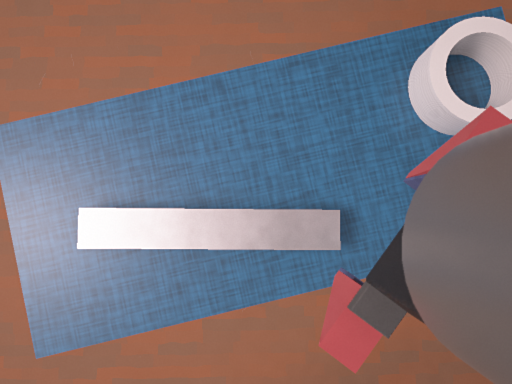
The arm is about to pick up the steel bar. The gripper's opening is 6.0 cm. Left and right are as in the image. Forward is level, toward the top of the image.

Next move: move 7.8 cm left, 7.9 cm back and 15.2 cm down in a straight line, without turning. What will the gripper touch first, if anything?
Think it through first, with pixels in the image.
Path of the gripper's tip: (380, 230) to (248, 302)
Height above the table: 18.1 cm to 2.9 cm
Nothing is in the way.
Answer: Nothing
